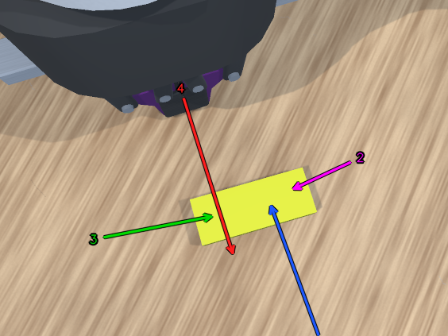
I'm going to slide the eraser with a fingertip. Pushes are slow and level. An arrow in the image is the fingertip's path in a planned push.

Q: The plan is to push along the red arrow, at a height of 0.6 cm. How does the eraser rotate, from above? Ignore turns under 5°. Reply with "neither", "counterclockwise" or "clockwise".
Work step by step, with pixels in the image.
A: The push goes from (183, 99) to (232, 252).
In the image, it goes mostly down.
The center of mass is at (252, 207).
The push's line passes left of the center of mass.
Pushing down, left of the center of mass, turns it counterclockwise.
Answer: counterclockwise
